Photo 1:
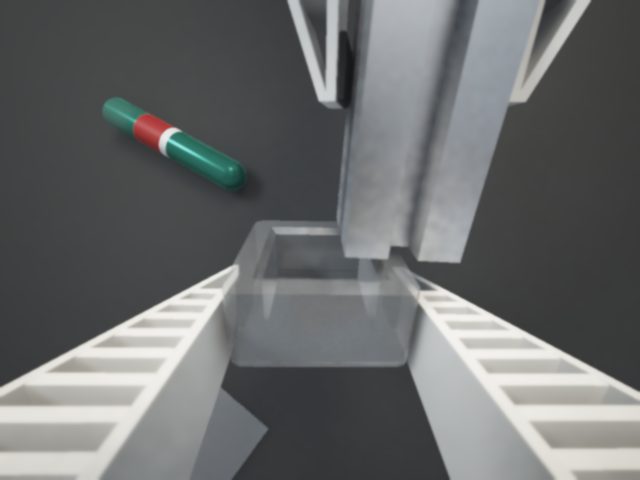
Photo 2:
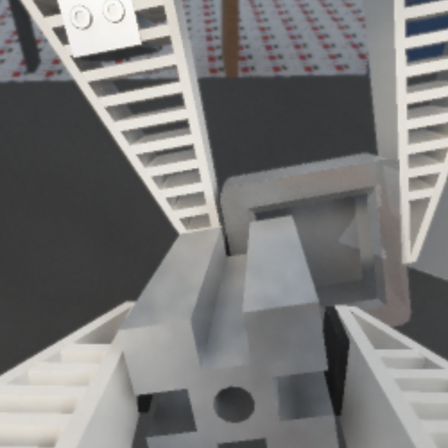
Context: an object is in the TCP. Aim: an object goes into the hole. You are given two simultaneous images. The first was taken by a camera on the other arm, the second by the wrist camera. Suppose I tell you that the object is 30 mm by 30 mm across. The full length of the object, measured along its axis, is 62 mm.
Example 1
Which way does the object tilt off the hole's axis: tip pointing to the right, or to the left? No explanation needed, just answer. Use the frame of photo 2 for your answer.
right
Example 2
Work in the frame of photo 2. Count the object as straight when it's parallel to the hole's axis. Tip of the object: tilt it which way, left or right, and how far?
2.2° to the left
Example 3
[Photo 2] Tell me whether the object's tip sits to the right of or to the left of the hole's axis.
left
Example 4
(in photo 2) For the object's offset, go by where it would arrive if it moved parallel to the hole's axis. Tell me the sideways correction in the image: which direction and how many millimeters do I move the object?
Right, 21 mm
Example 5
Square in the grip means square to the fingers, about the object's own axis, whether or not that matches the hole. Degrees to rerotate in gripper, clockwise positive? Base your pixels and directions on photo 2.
+11.3°
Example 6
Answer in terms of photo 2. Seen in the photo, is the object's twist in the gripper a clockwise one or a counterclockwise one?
It's a counterclockwise twist.
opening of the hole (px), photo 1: [320, 248]
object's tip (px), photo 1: [388, 236]
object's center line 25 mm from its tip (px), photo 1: [404, 151]
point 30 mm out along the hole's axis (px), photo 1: [323, 146]
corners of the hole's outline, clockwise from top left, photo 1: [276, 229], [362, 230], [380, 275], [261, 274]
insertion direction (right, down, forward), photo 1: [-0.03, 0.91, 0.41]
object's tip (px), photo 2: [245, 277]
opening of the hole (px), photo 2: [318, 258]
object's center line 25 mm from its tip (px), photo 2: [241, 312]
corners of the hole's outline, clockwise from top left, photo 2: [254, 214], [368, 194], [379, 301], [272, 318]
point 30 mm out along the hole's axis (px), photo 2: [339, 295]
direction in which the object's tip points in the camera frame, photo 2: [0.05, -0.30, 0.95]
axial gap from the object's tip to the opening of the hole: 4 mm
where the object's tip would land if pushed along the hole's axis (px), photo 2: [244, 273]
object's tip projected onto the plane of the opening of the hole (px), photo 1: [387, 248]
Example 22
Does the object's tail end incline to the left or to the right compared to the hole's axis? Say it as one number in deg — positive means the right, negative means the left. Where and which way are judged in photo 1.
2.1
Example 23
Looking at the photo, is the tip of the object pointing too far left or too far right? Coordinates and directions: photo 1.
It's pointing too far left.
